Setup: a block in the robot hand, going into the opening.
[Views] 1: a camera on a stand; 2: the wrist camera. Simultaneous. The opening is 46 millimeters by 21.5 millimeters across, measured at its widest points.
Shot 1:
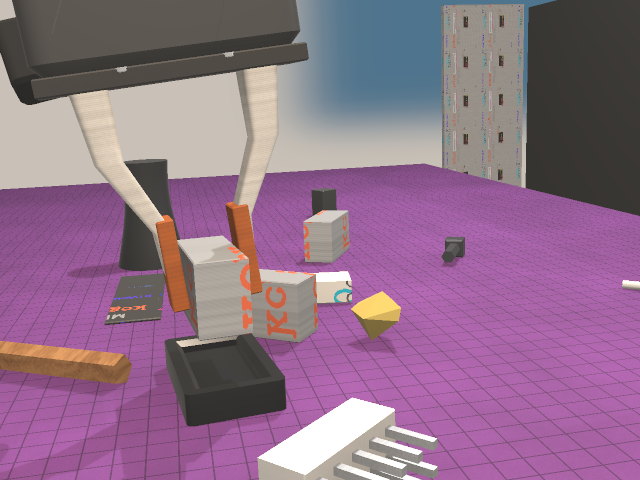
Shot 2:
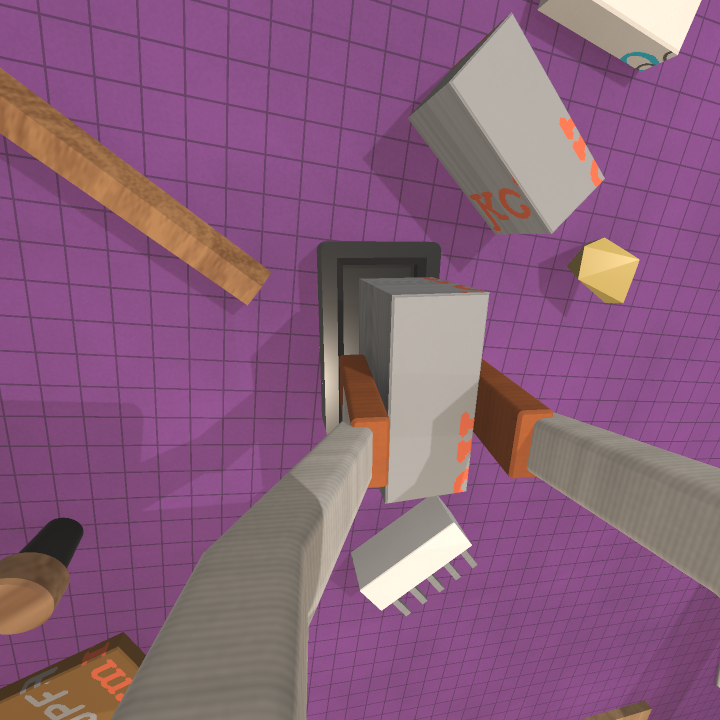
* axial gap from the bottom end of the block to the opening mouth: 14.7 mm
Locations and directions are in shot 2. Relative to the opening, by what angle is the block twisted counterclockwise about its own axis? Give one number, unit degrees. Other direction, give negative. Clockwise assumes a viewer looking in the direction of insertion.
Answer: 0
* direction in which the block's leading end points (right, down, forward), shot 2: [-0.22, -0.31, 0.92]
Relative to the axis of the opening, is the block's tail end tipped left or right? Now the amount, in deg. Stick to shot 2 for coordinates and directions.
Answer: 0°
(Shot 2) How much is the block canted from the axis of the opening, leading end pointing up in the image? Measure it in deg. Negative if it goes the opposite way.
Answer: 0
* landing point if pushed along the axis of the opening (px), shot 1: [217, 358]
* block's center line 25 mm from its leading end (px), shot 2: [431, 403]
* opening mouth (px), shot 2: [381, 345]
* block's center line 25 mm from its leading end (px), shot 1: [210, 251]
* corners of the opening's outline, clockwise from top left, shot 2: [344, 265], [420, 264], [411, 412], [345, 419]
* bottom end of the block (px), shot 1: [214, 319]
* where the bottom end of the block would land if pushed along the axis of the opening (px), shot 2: [377, 346]
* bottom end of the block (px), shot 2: [392, 362]
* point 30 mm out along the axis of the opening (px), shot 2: [418, 384]
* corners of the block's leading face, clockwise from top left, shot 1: [181, 307], [227, 301], [253, 333], [199, 341]
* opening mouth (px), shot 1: [220, 357]
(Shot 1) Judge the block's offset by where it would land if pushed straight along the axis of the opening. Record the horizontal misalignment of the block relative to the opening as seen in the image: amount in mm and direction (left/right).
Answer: 0.9 mm left
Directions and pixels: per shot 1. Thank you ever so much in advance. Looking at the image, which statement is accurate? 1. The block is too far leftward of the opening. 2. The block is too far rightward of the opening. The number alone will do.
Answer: 1
